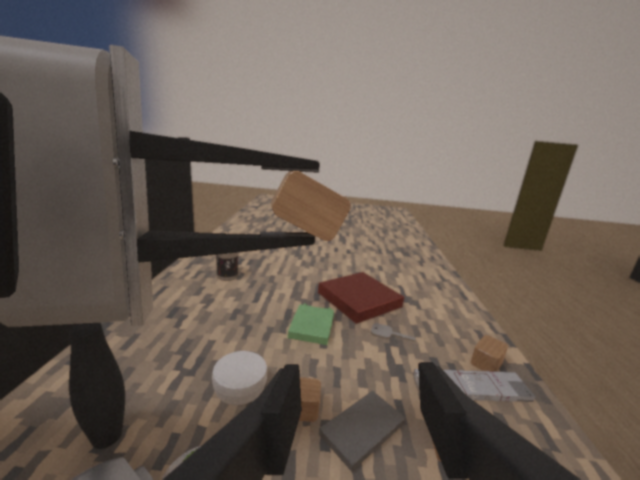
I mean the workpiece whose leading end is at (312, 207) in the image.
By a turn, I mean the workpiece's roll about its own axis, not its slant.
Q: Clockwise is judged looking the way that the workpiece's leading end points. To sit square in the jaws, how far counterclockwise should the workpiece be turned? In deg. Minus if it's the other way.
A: -26

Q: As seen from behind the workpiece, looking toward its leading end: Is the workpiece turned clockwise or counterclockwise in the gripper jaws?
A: counterclockwise

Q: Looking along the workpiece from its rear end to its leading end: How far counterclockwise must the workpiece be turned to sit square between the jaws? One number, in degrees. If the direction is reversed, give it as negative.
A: -26
